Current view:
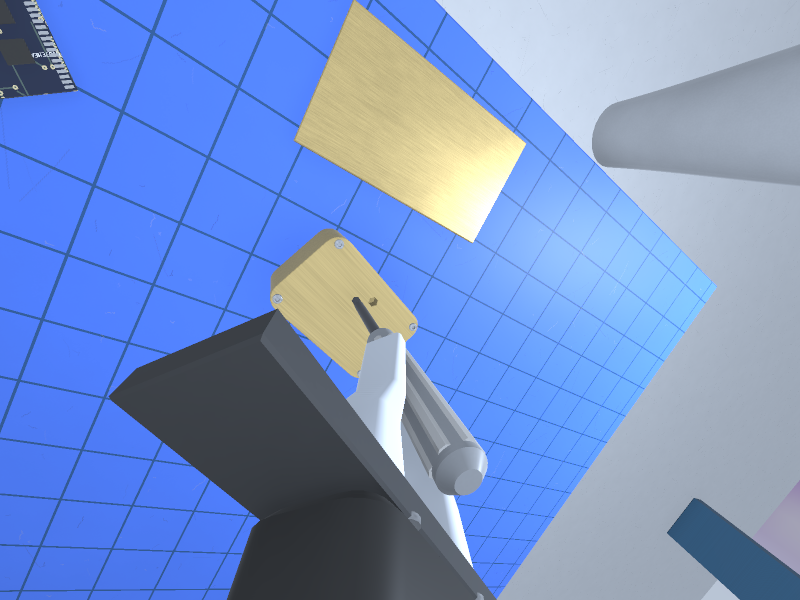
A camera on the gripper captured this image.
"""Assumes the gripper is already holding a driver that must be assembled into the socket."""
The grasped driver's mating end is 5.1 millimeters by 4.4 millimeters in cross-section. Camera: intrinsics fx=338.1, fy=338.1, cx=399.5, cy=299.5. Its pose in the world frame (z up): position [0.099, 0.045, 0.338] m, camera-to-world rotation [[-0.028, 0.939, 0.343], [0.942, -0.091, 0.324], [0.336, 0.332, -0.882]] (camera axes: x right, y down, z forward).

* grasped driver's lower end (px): (355, 300)
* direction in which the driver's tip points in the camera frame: [-0.29, -0.27, 0.92]
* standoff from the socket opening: 2 mm
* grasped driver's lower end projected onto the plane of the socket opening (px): (355, 299)
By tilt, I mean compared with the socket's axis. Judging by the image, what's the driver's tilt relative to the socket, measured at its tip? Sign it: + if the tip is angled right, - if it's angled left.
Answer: 3°
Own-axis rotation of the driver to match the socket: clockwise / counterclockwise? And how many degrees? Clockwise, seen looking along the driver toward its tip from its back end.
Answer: Hard to tell from this view: probably between 4° clockwise and 26° counterclockwise. A closer look or another angle would help.
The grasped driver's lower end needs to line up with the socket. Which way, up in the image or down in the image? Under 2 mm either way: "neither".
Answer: down
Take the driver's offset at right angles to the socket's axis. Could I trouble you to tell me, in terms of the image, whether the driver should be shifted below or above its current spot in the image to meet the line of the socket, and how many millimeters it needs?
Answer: Below, 3 mm
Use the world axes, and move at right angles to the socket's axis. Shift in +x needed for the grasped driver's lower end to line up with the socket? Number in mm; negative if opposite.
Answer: 3
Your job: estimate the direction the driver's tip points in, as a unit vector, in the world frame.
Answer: [0.07, 0.05, -1.00]
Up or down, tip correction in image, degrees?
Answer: Up 4°
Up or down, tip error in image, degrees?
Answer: Down 4°
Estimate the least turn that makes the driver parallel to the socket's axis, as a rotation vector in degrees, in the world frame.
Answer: [-3, 4, 0]
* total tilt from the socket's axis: 5°
